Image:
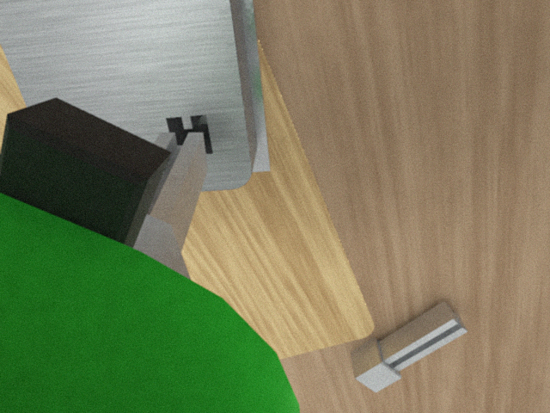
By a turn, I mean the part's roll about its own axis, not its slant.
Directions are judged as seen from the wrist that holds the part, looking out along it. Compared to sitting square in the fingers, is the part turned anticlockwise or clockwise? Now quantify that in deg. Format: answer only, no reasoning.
27° anticlockwise

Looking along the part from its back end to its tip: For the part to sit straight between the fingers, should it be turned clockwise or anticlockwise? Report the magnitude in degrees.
27° clockwise

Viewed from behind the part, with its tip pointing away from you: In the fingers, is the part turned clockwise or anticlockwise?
Anticlockwise
